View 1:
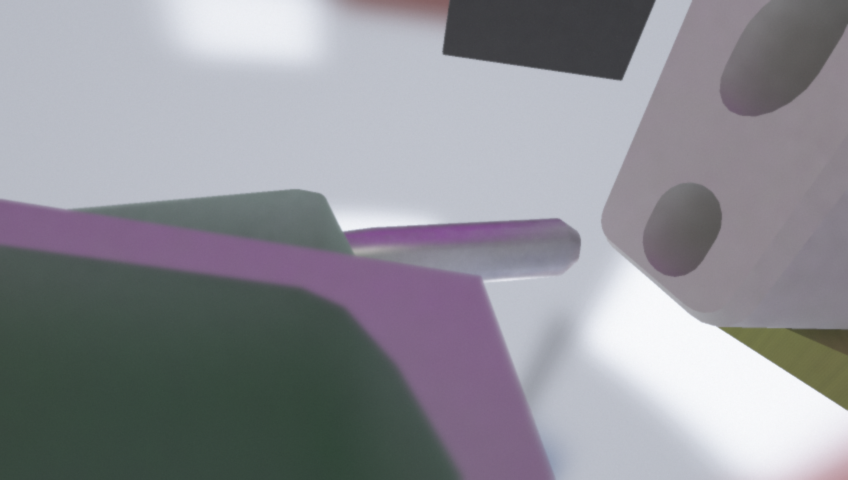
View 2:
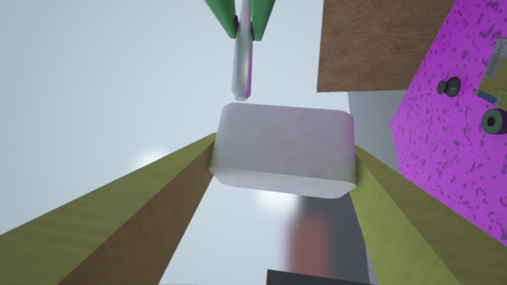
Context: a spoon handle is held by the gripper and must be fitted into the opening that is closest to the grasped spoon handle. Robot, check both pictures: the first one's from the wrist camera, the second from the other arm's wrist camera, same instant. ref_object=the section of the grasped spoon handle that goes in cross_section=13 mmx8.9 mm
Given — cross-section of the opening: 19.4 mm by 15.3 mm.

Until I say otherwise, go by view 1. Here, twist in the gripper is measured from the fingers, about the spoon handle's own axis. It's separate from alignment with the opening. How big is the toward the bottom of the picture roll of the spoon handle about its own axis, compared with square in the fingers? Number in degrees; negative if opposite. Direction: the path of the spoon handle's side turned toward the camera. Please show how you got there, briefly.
Across its leading end, its midline runs from [570, 262] to [574, 229]
Square in the fingers, that would run from [568, 260] to [577, 231]
So it's rolled about 14° toward the top of the picture
Answer: -14
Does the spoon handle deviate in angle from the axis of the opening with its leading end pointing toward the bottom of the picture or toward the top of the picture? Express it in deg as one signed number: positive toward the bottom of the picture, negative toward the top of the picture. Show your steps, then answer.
Leading end at [572, 246]
30 mm back along its center line: [440, 255]
If it were straight, that would be at [440, 237]
The difference has a component of 17.2 px toward the bottom of the picture
At about 4.88 px/mm, that's 17.2 / 4.88 = 3.5 mm
Its tail end leans asin(3.5 / 30) = 7° that way, so its leading end points toward the top of the picture
Answer: -7
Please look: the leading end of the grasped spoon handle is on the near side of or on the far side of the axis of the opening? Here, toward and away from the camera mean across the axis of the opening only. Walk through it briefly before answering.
View 1: leading end at [572, 246], opening at [677, 230]
View 2: leading end at [240, 99], opening at [249, 117]
Let g be the gap along the axis, d the offset away from view 1's camera, and s the offset downward in view 1
s ≈ 5.0 mm
In view 1 it looks 18.3 mm out along the axis: 0.69 g + 0.72 d - 0.03 s = 18.3
In view 2 it looks 10.8 mm out along the axis: 0.88 g - 0.45 d + 0.14 s = 10.8
Solving: g = 16.5 mm, d = 9.8 mm
Answer: Far side
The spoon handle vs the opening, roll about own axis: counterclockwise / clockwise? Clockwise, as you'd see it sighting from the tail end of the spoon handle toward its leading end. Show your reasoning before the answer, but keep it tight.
Across its leading end, its midline runs from [570, 262] to [574, 229]
Matched to the opening, that would run from [568, 261] to [577, 230]
So it's rolled about 14° counterclockwise
Answer: Counterclockwise
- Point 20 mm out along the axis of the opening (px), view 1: [588, 223]
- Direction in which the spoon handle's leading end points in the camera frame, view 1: [0.98, -0.05, 0.19]
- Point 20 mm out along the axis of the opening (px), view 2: [254, 89]
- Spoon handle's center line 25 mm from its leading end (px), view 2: [242, 66]
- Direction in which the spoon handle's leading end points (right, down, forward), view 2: [-0.03, 0.94, -0.34]
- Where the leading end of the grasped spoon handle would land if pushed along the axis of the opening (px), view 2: [236, 121]
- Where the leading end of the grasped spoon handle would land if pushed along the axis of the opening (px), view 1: [637, 250]
